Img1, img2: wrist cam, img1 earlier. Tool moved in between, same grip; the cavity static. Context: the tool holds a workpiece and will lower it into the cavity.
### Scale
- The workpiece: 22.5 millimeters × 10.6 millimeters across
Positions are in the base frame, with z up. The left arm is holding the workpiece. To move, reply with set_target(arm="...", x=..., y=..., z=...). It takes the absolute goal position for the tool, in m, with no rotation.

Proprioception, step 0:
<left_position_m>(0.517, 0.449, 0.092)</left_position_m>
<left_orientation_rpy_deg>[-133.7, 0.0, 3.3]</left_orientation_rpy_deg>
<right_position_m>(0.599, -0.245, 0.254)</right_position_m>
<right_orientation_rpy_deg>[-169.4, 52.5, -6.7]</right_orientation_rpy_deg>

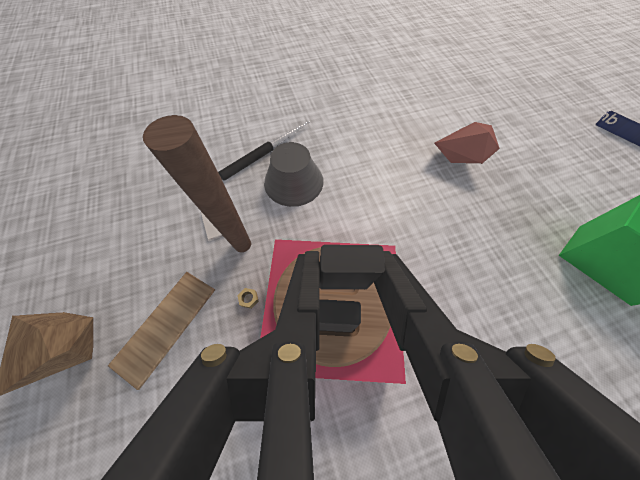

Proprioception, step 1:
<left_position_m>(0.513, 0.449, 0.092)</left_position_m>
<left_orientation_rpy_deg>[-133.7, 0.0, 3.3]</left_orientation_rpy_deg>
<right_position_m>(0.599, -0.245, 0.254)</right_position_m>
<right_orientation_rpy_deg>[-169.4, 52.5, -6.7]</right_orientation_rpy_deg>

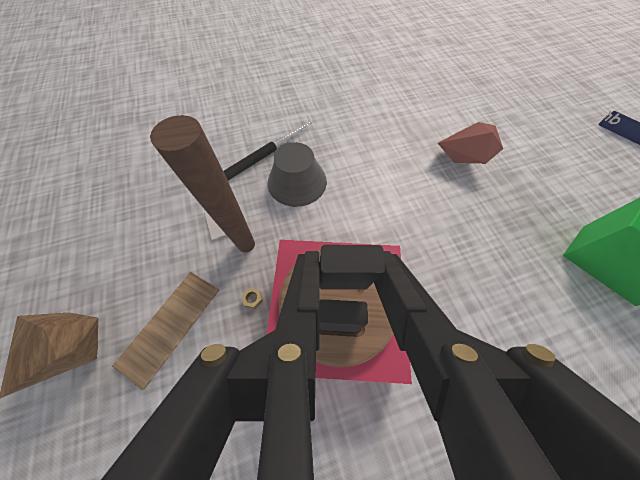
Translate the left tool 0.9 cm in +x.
set_target(arm="left", x=0.522, y=0.449, z=0.092)

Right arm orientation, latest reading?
[-169.4, 52.5, -6.7]
